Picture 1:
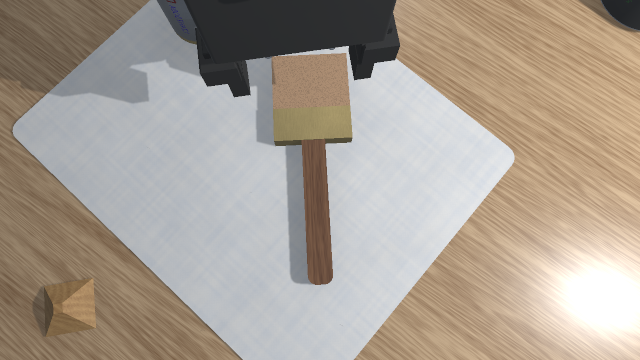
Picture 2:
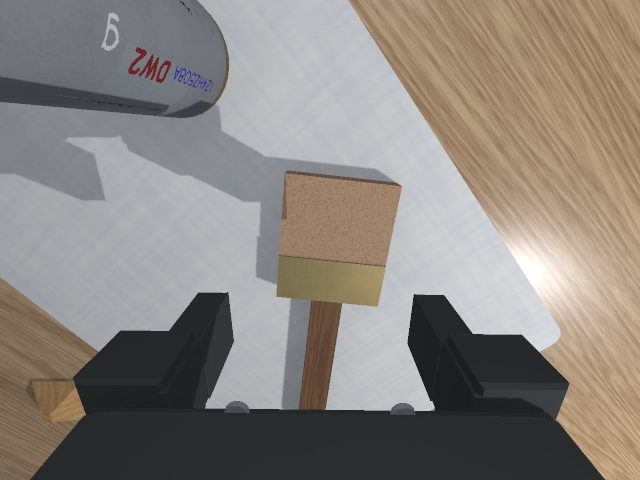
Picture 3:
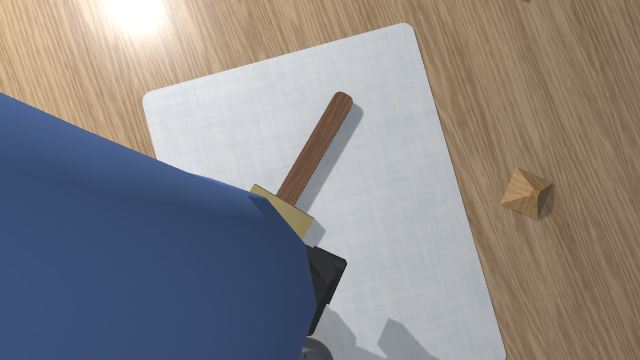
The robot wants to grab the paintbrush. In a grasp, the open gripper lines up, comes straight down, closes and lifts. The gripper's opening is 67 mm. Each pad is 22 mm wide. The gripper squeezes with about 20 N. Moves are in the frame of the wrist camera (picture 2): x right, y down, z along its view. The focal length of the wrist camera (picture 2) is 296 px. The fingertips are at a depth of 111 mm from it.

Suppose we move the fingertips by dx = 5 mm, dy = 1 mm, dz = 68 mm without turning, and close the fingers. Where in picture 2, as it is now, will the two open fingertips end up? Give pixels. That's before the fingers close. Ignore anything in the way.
(273, 289) and (384, 290)

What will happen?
It's held firmly, and lifts cleanly.

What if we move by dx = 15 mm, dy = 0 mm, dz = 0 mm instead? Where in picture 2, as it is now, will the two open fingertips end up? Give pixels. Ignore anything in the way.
(272, 317) and (451, 319)

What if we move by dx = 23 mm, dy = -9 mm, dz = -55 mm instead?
(267, 347) and (624, 351)

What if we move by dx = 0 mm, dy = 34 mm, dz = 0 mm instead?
(231, 408) and (410, 410)

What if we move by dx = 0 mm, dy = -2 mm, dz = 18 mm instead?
(244, 301) and (397, 303)

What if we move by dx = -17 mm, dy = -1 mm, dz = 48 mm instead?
(226, 291) and (351, 292)

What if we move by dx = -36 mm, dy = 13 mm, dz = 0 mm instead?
(134, 353) and (312, 355)

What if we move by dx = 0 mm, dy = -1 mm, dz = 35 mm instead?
(252, 297) and (388, 299)
